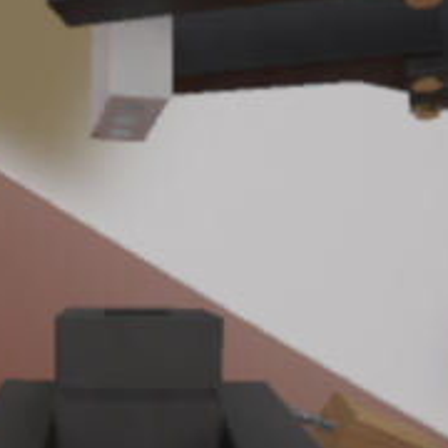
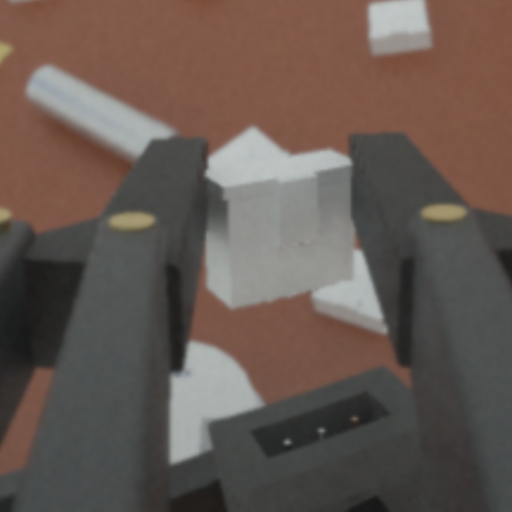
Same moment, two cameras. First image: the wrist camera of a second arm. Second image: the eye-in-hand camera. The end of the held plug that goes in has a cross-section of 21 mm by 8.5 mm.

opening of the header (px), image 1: (137, 312)
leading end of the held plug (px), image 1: (128, 120)
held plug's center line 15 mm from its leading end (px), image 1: (129, 24)
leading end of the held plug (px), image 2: (281, 285)
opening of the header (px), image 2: (320, 423)
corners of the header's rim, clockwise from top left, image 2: (249, 430), (368, 390), (392, 414), (267, 458)
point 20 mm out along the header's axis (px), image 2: (302, 325)
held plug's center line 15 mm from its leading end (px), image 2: (280, 196)
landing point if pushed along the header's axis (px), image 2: (307, 422)
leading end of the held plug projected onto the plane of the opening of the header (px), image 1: (126, 312)

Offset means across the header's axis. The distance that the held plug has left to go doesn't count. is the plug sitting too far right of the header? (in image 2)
no

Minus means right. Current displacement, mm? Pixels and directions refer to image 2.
2.1 mm

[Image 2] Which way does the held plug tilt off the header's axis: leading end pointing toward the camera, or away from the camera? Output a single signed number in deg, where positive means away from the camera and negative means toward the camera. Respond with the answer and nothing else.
-2

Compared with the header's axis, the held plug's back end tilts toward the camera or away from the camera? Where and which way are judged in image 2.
away

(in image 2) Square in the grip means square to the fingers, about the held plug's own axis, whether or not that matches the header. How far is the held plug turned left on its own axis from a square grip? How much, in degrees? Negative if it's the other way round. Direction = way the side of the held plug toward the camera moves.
-27

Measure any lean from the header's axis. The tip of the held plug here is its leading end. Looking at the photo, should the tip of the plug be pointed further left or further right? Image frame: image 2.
It should be pointed further right.

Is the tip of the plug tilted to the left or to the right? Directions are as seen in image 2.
The tip is tilted to the left.

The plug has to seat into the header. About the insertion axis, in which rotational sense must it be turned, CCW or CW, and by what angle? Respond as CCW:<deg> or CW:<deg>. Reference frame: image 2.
CW:8

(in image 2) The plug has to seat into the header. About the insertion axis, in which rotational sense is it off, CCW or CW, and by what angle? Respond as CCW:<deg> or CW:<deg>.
CCW:8

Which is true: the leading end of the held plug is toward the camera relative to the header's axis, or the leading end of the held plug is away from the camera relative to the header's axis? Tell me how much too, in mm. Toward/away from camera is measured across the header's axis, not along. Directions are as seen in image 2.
away, 1.0 mm
